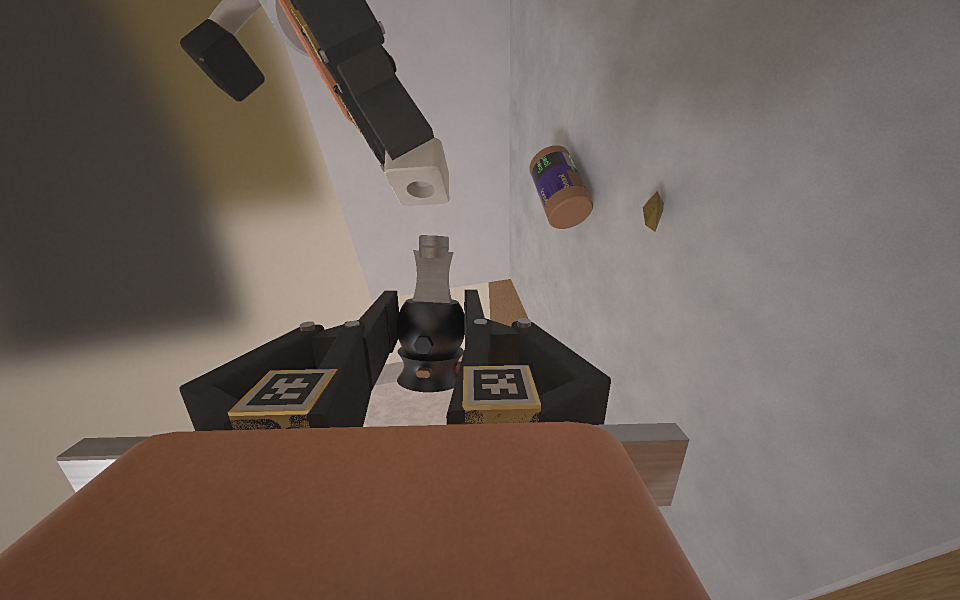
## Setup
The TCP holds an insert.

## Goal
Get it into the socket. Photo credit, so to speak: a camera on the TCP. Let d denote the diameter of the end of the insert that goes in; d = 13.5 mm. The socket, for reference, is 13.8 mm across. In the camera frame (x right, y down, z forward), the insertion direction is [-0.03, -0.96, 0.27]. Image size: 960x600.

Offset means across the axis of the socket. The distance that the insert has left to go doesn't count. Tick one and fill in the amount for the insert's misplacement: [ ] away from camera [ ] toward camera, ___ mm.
Toward camera, 5.9 mm
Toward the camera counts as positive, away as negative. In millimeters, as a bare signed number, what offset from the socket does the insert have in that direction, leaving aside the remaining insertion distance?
5.9
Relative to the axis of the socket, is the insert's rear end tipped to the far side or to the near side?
far side
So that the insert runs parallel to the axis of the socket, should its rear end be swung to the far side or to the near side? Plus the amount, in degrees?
near side, 24 deg
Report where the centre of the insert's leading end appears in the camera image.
(434, 236)
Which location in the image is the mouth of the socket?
(420, 190)
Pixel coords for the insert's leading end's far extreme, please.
(434, 236)
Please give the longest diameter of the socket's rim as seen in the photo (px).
29 px
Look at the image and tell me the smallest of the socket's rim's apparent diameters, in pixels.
16 px
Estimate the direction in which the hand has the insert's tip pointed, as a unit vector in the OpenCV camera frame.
[0.05, -0.99, -0.14]
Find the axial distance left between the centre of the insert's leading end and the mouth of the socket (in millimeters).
27.5 mm
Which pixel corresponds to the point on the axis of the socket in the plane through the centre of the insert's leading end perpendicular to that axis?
(419, 241)
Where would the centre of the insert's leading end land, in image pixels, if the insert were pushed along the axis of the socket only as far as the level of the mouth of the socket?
(434, 183)
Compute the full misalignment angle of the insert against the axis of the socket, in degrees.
24 deg
